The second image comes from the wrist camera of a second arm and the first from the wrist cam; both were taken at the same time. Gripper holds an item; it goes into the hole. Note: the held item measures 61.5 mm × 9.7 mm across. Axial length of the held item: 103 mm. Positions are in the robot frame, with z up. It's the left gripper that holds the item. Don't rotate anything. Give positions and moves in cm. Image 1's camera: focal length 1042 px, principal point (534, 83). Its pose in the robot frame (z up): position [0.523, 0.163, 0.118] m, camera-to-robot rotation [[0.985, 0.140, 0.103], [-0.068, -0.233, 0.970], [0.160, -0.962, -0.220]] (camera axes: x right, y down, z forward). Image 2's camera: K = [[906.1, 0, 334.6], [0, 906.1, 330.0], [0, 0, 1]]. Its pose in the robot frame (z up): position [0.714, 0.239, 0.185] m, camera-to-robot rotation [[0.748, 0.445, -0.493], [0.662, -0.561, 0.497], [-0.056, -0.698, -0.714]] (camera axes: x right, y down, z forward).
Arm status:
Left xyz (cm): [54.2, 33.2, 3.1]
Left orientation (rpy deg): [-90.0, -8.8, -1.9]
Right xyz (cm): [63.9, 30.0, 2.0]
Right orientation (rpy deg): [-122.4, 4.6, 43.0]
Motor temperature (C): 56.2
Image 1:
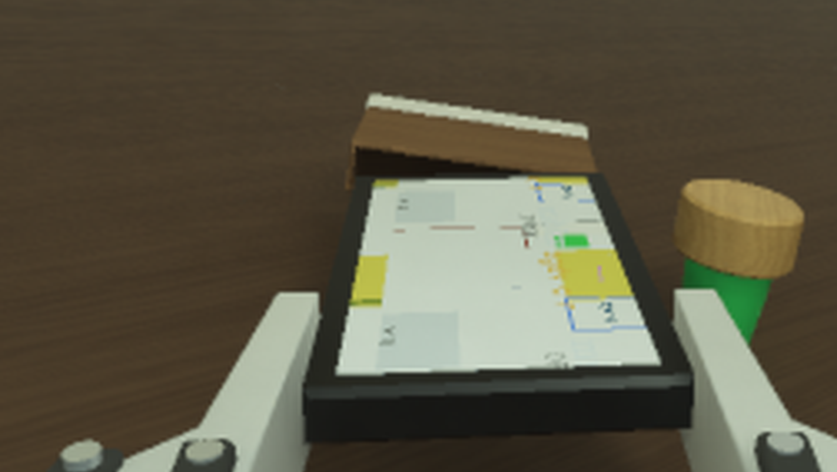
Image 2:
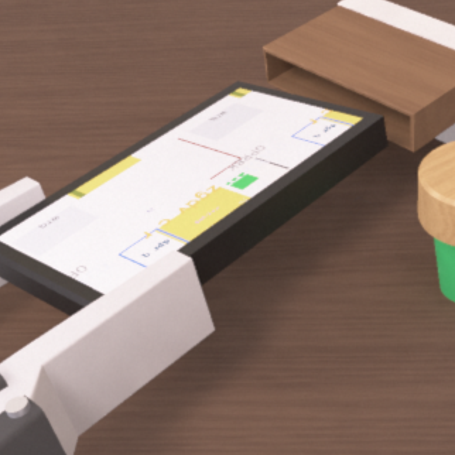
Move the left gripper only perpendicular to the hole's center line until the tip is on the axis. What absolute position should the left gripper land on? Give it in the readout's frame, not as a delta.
[54.0, 33.2, 2.8]
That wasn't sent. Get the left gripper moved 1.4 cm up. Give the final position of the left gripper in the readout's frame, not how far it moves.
[54.2, 33.2, 4.5]
